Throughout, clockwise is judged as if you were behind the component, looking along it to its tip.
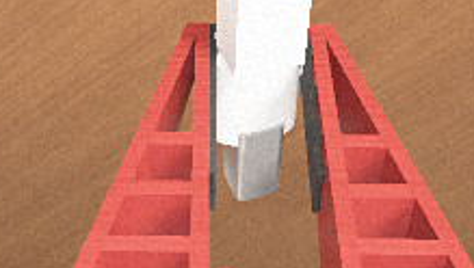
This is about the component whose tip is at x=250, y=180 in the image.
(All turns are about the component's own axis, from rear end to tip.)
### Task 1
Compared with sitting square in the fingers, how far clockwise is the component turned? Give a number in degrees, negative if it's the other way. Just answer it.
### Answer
-20
